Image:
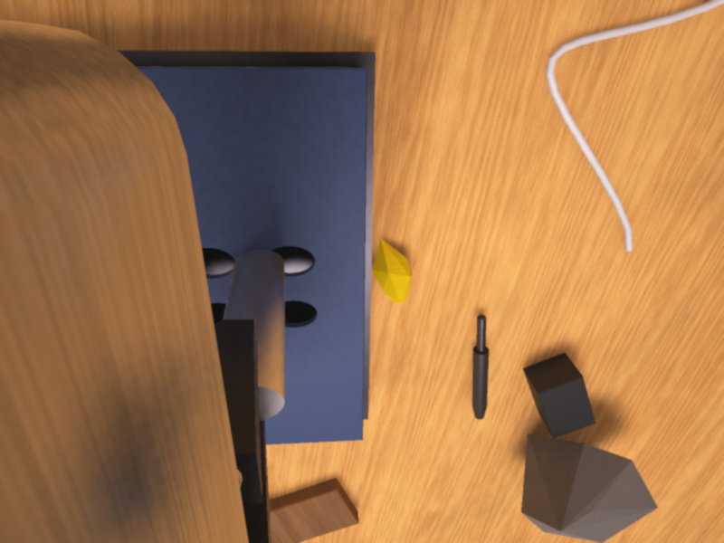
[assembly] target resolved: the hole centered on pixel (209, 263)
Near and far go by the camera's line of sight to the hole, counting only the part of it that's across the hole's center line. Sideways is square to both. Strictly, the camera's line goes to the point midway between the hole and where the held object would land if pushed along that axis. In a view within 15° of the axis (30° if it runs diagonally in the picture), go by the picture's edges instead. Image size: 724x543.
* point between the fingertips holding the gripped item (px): (244, 363)

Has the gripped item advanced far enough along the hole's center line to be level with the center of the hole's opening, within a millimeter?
yes
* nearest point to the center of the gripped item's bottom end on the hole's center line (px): (209, 264)

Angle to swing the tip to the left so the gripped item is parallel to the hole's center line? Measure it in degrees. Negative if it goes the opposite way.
-5

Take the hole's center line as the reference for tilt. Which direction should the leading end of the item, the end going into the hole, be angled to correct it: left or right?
right
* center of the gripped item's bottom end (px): (259, 264)
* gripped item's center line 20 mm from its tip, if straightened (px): (250, 293)
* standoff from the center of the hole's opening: 1 mm

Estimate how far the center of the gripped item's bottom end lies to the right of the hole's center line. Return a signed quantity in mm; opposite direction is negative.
15

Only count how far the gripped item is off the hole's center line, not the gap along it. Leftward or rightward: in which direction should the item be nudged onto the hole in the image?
Leftward
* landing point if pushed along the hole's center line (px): (260, 263)
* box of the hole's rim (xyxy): [183, 247, 235, 278]

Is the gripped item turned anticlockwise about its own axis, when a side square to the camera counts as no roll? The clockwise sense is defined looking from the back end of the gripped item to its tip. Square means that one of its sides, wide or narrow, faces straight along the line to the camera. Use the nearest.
yes
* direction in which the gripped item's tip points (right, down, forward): [-0.15, -0.49, 0.86]
